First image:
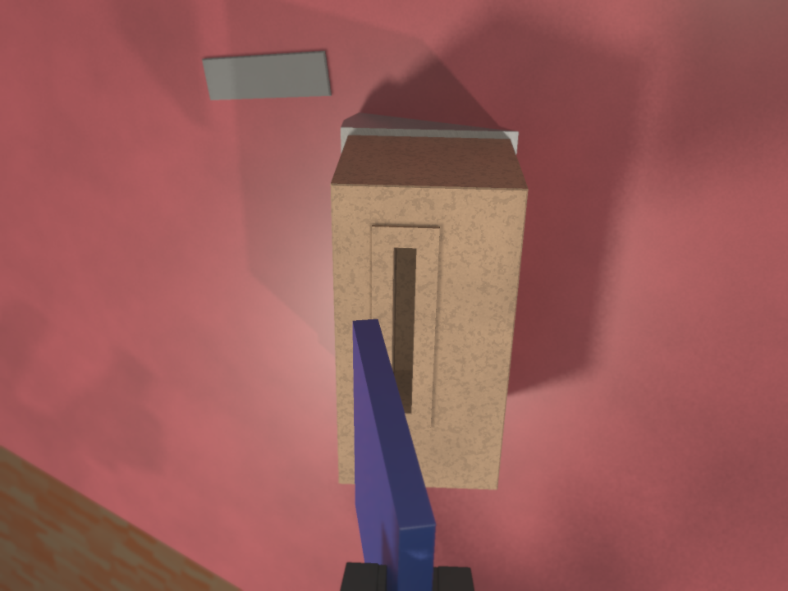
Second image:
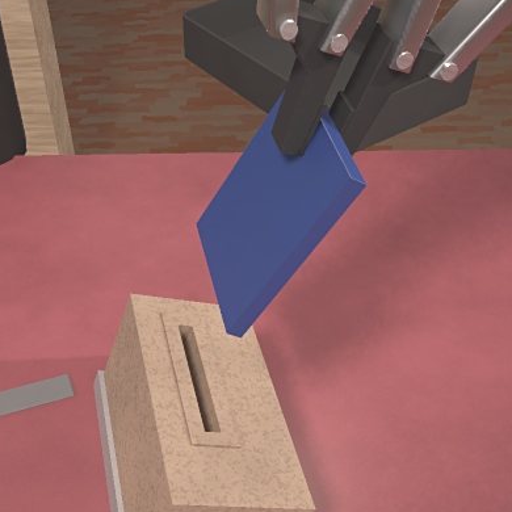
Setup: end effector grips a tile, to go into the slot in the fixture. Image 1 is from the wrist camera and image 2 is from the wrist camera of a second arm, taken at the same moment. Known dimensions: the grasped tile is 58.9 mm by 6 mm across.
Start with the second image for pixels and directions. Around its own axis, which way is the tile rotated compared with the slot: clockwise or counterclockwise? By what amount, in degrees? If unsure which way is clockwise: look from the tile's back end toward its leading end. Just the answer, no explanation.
0°
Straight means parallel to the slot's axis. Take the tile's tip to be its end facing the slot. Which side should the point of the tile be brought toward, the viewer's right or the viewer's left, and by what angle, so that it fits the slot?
The viewer's right, 11°
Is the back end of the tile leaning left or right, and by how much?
Right, 11°
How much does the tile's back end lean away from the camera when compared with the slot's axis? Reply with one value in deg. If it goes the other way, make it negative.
4
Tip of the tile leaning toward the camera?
Yes
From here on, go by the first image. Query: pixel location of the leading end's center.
(365, 418)
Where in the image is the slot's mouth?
(403, 335)
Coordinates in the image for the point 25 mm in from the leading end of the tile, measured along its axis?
(380, 487)
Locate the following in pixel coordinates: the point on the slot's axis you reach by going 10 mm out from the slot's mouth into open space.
(402, 352)
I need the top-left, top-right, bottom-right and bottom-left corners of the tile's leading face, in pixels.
(352, 320), (377, 318), (376, 501), (355, 504)
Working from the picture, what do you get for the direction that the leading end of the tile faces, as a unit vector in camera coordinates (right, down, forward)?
[-0.16, -0.49, 0.86]
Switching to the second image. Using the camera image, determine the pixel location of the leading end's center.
(216, 277)
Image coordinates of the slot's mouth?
(198, 374)
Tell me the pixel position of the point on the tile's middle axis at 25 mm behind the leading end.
(255, 224)
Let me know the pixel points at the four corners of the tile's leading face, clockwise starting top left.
(195, 224), (208, 229), (241, 338), (226, 334)
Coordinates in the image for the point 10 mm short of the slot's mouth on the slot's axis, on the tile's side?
(206, 357)
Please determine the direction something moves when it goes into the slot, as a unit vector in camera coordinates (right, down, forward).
[-0.28, 0.65, 0.71]
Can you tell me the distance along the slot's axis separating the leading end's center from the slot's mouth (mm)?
46.5
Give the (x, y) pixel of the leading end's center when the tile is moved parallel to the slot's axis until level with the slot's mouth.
(178, 368)
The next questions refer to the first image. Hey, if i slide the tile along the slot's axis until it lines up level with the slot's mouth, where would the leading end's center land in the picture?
(376, 326)
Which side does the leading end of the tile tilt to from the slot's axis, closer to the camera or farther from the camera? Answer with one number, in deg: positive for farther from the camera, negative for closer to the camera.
-1
